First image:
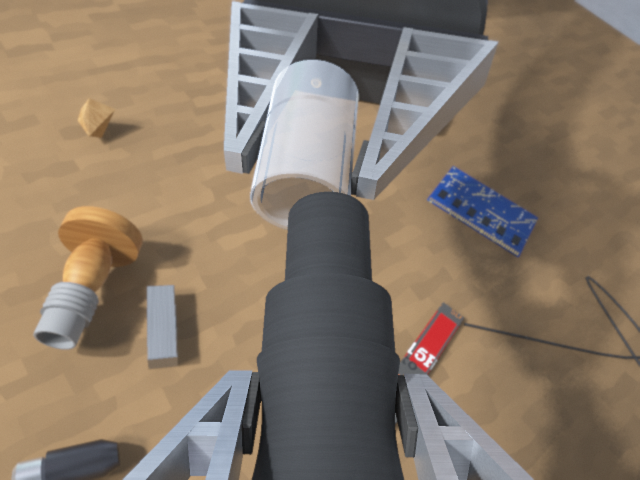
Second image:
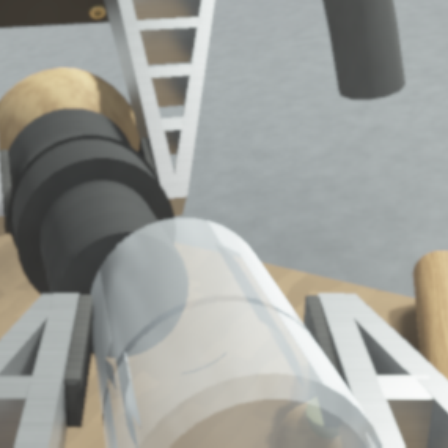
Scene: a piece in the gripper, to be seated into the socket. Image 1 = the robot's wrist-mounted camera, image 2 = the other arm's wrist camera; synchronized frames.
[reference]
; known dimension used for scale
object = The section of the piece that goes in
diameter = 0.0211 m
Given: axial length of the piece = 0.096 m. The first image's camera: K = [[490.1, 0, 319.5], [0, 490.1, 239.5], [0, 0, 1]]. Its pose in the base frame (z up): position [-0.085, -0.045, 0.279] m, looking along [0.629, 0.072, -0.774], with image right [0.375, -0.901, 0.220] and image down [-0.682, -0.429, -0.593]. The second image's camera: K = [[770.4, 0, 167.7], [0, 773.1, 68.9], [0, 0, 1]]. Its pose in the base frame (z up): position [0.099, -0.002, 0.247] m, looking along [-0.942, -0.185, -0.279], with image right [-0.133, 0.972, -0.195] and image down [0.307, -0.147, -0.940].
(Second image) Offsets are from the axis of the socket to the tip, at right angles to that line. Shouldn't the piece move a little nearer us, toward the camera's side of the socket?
No

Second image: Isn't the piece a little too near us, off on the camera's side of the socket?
Yes
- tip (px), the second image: (123, 295)
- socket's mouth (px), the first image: (299, 205)
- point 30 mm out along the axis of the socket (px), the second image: (151, 232)
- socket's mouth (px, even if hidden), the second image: (179, 303)
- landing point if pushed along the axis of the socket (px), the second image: (125, 304)
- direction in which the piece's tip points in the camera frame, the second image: [0.24, 0.15, -0.96]
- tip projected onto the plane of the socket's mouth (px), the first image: (329, 206)
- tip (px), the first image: (328, 215)
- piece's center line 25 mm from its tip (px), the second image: (98, 237)
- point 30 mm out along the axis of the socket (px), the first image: (284, 307)
